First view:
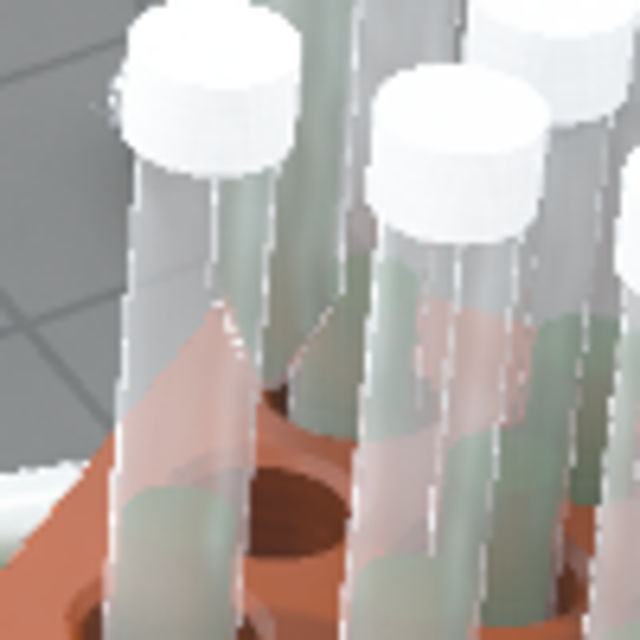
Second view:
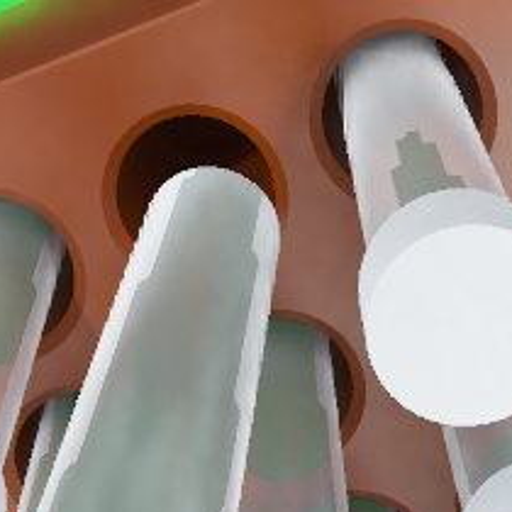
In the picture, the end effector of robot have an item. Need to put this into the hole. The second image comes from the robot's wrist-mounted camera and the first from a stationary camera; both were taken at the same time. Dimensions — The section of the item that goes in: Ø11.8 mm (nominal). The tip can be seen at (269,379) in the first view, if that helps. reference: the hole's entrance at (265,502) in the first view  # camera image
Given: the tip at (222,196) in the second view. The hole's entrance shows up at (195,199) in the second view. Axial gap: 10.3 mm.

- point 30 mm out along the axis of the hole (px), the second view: (186,301)
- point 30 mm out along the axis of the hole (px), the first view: (290,216)

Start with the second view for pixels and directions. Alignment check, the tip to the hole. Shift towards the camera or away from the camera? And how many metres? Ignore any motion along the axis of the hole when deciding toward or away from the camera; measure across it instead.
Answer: away, 0.003 m

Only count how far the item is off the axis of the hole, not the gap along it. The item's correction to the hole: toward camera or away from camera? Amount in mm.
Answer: Away from camera, 3 mm.

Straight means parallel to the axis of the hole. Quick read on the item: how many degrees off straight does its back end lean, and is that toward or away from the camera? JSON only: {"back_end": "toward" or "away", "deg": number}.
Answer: {"back_end": "away", "deg": 2}

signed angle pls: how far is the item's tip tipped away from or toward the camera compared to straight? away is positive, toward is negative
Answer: -2°
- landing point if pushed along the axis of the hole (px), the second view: (223,166)
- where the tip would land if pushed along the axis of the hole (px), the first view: (261,475)

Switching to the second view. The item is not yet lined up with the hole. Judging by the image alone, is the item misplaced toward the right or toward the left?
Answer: Toward the right

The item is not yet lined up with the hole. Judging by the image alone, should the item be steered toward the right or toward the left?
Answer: Toward the left

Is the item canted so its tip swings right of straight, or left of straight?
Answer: Right
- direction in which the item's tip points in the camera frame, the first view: [-0.06, 0.78, 0.62]
